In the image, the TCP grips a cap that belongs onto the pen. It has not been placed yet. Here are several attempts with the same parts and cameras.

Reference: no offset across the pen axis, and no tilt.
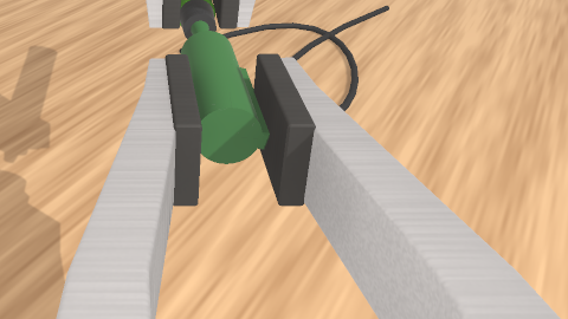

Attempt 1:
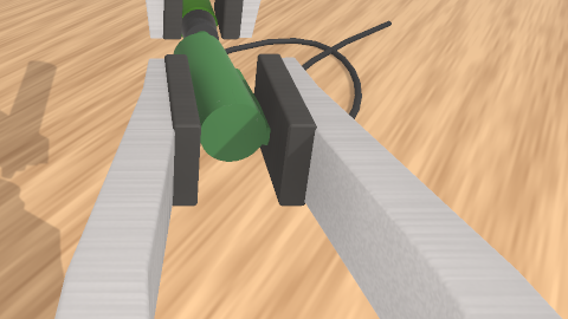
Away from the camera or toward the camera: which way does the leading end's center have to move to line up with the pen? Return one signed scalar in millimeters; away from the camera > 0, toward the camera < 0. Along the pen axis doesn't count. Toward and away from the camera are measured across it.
1.0
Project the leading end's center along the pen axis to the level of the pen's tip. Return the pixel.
(196, 49)

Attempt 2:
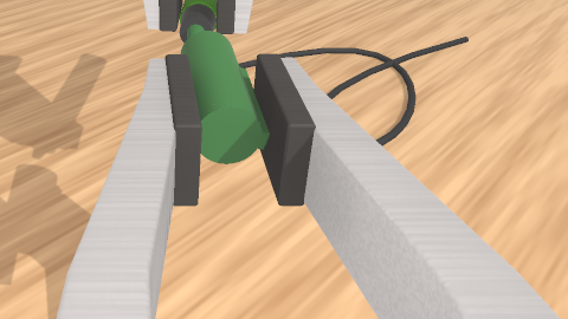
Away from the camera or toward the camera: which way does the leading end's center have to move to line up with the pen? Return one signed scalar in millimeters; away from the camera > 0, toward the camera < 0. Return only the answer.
1.7
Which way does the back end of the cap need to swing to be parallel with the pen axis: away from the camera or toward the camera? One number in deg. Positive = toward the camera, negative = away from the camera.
1.1
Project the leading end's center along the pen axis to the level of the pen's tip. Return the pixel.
(208, 40)

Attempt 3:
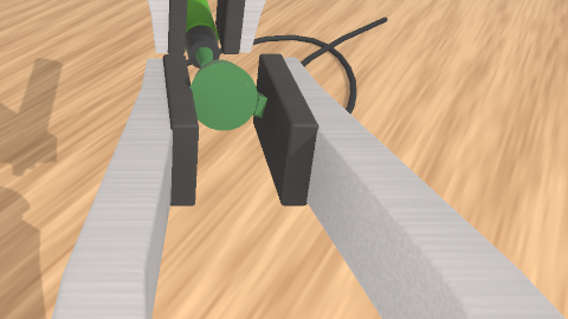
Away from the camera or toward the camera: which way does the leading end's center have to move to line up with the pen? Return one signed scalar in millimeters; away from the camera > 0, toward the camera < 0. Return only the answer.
2.0
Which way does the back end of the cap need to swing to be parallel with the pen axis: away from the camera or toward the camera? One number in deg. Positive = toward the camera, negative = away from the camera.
-26.5
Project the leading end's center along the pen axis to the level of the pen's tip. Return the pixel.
(212, 59)

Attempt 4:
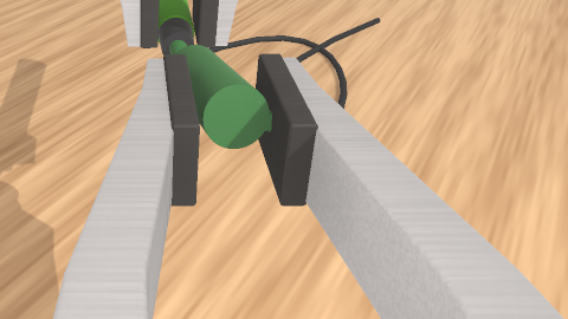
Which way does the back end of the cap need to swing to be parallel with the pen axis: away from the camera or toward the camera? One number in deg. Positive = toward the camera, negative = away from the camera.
-10.5
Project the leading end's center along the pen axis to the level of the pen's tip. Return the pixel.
(191, 58)

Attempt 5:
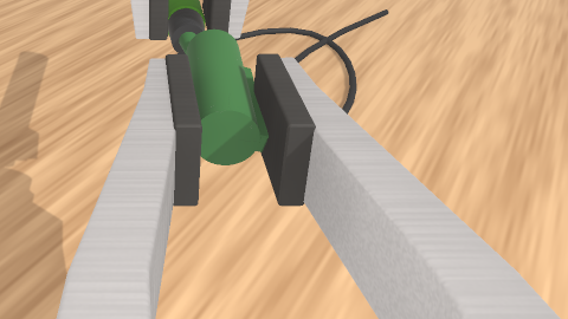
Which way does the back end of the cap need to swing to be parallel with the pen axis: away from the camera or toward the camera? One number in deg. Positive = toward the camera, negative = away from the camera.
0.7
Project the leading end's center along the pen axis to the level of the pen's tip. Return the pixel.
(212, 51)

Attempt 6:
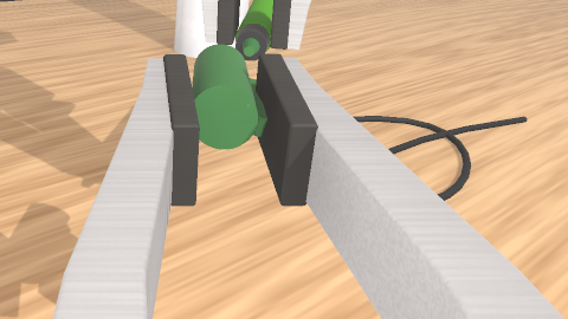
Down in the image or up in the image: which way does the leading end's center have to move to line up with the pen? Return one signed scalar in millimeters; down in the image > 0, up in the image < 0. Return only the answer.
0.2
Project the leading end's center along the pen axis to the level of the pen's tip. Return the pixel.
(230, 49)

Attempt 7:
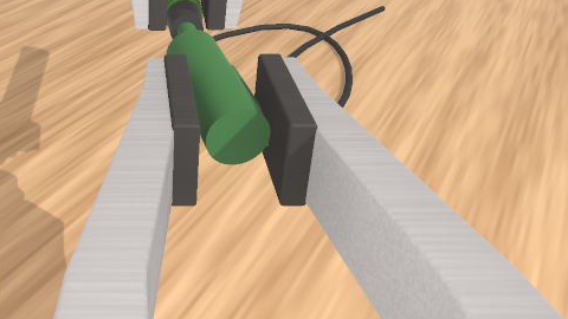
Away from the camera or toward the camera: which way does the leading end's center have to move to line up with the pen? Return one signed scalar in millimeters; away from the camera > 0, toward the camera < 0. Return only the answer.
-0.4
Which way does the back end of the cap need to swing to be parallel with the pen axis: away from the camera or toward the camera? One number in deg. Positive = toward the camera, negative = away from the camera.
3.5
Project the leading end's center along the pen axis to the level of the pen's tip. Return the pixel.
(189, 42)
